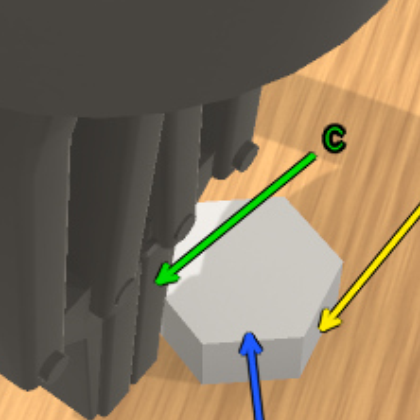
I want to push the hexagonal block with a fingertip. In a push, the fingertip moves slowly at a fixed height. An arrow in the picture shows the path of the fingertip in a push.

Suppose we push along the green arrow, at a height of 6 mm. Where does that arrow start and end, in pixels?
From (312, 156) to (159, 281)

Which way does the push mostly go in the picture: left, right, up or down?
left

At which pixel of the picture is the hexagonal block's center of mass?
(243, 289)

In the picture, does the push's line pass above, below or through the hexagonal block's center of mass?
Above it

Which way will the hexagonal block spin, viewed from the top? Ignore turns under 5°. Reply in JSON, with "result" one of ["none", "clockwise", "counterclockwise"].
{"result": "counterclockwise"}
